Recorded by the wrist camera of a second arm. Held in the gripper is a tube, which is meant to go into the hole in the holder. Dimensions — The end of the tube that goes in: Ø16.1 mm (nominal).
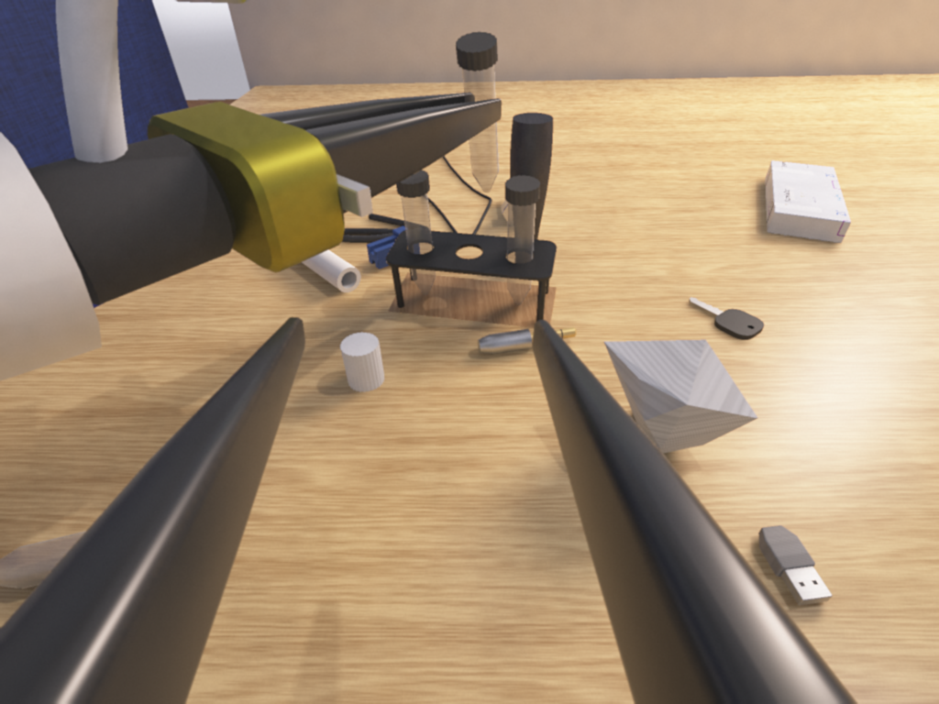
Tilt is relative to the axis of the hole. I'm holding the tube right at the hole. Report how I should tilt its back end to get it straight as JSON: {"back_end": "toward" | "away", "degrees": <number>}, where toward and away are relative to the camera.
{"back_end": "away", "degrees": 11}
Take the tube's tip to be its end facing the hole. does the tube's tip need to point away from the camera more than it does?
no
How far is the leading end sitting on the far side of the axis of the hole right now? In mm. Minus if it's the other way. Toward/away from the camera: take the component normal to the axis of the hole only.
12.9
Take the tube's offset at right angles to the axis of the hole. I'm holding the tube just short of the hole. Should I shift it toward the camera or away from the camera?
I should shift it toward the camera.
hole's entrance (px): (469, 251)
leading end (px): (486, 190)
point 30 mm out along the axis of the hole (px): (467, 208)
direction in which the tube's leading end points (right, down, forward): [0.08, 0.56, 0.82]
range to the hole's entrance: 34.2 cm
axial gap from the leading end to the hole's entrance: 34.6 mm
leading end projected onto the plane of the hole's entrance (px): (487, 239)
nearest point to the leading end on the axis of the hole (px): (467, 201)
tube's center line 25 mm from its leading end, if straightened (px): (486, 150)
